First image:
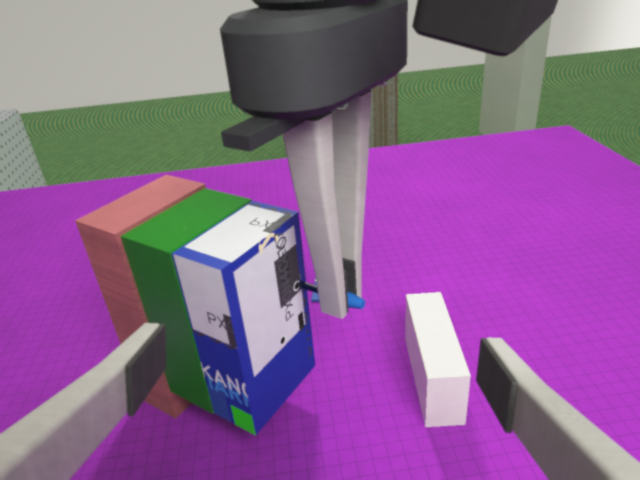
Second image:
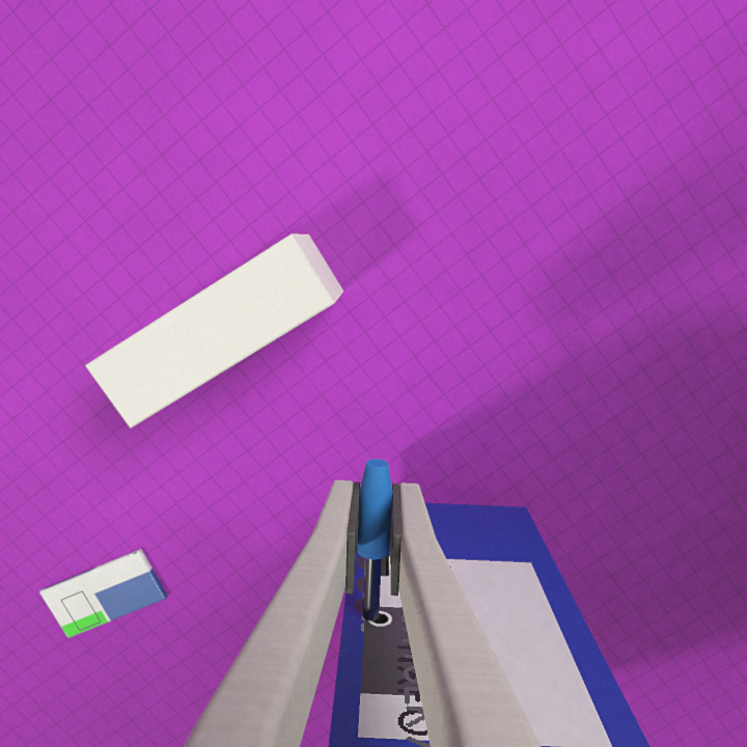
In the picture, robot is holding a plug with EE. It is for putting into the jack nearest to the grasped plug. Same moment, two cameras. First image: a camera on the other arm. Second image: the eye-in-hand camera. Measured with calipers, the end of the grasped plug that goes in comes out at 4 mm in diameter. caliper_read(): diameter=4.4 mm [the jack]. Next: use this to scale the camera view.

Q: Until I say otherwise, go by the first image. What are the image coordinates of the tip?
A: x=299, y=283

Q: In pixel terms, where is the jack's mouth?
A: x=296, y=285

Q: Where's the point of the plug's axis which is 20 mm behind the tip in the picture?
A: x=329, y=293

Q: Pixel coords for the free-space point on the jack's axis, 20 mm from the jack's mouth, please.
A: x=327, y=295

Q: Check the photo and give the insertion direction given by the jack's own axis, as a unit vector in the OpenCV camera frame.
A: [-0.84, -0.22, 0.50]

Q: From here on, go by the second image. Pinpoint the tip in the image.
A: x=370, y=617

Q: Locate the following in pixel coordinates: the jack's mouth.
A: x=379, y=618

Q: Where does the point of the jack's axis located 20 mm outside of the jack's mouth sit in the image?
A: x=382, y=544

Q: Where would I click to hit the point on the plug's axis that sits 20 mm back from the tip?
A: x=373, y=543

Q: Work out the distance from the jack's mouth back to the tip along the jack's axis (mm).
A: 0.2

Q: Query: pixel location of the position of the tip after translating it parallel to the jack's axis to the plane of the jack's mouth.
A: x=370, y=618

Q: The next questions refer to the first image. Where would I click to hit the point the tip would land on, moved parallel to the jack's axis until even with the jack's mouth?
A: x=298, y=283

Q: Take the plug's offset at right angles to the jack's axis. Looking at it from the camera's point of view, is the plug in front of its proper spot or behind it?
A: behind

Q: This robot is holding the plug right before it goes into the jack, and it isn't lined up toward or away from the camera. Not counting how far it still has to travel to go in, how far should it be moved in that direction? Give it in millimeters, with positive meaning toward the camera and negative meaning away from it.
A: +1.6 mm
